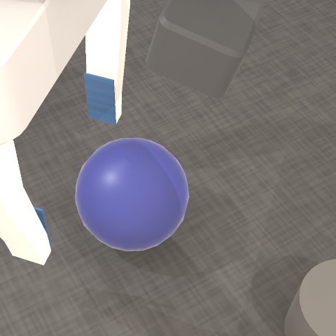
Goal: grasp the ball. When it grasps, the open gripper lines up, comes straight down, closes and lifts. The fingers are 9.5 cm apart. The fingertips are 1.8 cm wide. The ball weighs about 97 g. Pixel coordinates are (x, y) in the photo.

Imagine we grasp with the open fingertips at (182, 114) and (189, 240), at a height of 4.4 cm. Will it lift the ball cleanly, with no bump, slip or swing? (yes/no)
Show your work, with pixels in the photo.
Way in: clear.
The fingers overlap it by 1.4 cm from their tips.
They only catch its edge, so the first finger pushes it aside.
Answer: no
